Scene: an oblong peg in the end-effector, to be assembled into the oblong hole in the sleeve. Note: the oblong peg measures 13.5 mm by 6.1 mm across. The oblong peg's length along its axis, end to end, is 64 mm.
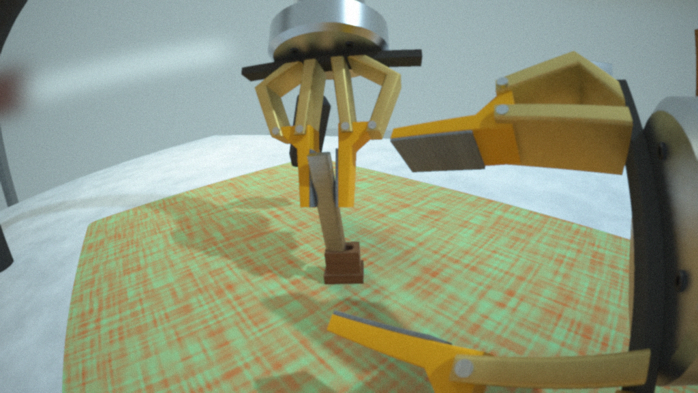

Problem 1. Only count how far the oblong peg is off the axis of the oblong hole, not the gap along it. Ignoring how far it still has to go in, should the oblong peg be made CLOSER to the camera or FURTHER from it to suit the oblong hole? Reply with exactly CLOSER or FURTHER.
FURTHER
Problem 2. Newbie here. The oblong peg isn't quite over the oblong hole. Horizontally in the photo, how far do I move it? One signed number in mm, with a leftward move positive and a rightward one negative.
-4 mm
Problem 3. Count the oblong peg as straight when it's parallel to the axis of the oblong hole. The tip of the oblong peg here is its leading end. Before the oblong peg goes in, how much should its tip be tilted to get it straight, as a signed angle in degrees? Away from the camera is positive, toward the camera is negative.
-6°
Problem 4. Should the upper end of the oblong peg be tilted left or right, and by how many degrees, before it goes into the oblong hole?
Right, 4 degrees
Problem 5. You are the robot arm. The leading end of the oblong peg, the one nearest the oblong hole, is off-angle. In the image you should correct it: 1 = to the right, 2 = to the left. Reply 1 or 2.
2
